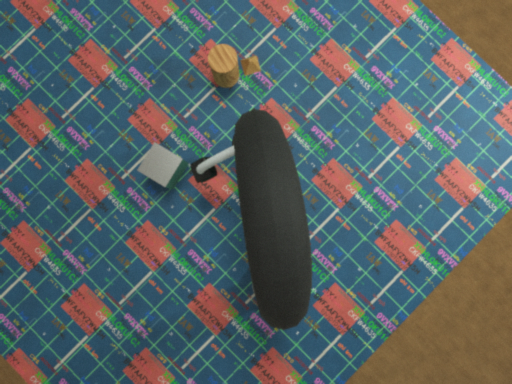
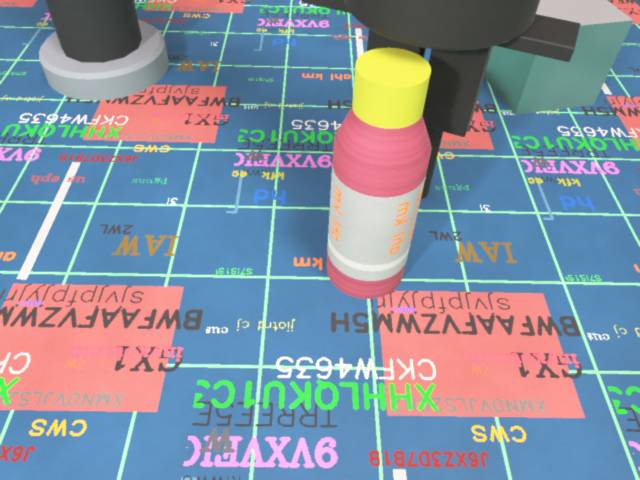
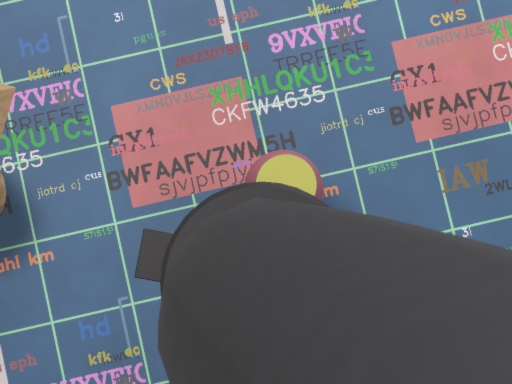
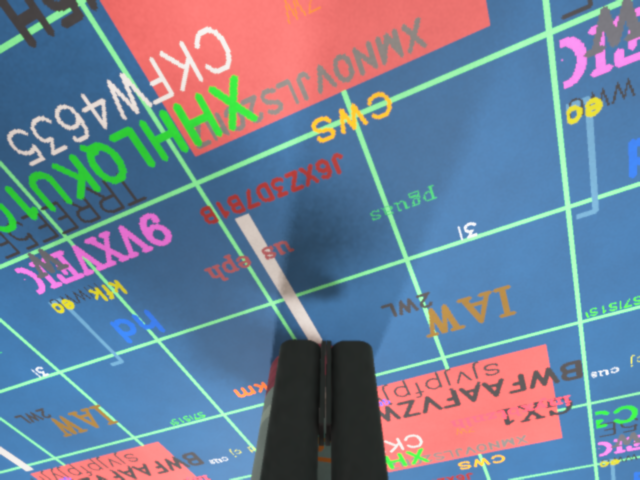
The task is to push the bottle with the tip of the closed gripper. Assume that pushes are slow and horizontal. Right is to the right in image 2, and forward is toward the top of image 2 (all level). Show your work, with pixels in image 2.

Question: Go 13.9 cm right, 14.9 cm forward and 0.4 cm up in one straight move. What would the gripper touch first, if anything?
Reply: Path of the gripper's tip: [402, 187] to [570, 49]
Height above the table: 2.4 cm to 2.8 cm
After 13.9 cm, a finger hits the solid steel cube at [540, 43].
Answer: The solid steel cube
